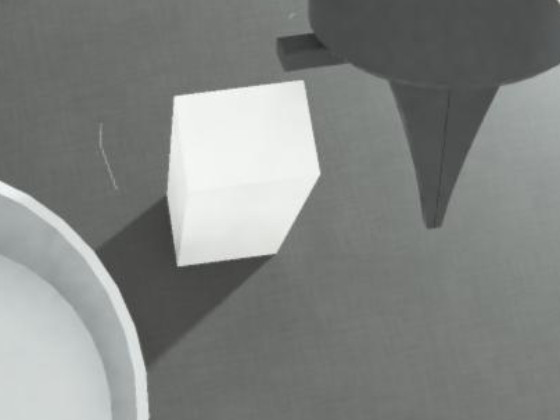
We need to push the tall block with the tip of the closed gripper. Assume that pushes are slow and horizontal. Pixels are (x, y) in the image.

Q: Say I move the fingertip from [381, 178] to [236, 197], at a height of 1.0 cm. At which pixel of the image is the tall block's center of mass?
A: [232, 185]

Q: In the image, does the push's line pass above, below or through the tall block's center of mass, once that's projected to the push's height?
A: Above it

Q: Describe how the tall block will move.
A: It slides, and turns counterclockwise by about 25° (seen from above).
